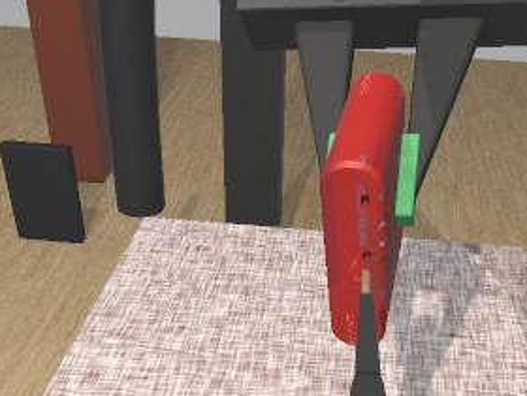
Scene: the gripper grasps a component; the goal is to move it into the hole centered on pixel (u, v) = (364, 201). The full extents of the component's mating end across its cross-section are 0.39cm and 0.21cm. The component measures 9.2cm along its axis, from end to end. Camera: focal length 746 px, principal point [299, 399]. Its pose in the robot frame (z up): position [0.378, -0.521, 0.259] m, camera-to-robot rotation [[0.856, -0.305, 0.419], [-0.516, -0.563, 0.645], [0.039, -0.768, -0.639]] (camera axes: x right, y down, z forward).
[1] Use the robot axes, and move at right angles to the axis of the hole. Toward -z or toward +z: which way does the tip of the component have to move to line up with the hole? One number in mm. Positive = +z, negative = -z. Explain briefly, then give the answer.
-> Move to the right ≈ -5.1 mm, along [0.75, -0.66, -0.12]
Move further from the camera ≈ -5.5 mm, along [0.00, 0.18, -0.98]
z: -5.1 × -0.12 + -5.5 × -0.98 = 6.0 mm
Answer: 6.0

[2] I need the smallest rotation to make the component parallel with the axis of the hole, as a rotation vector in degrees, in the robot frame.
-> [6, -4, -8]

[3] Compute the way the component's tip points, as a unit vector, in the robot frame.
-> [0.57, 0.82, 0.02]

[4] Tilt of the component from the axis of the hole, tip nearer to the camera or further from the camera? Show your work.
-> If it were straight, the component would be seen about 38° from end-on
It's seen about 31° from end-on
Its back end leans 38 - 31 = 7° nearer to the camera, so its tip points further from the camera
Answer: further

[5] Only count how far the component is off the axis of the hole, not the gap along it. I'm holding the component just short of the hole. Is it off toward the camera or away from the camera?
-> It's off away from the camera.

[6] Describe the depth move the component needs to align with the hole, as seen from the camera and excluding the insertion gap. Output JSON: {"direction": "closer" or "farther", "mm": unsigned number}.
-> {"direction": "closer", "mm": 5.5}

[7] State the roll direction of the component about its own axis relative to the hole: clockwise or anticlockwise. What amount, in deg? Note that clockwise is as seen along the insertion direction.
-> Can't tell exactly from this view: probably between 21° clockwise and 17° anticlockwise. A closer look or another angle would help.
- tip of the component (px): [365, 275]
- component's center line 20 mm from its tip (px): [366, 316]
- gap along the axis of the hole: 26.5 mm
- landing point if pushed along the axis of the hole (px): [377, 220]
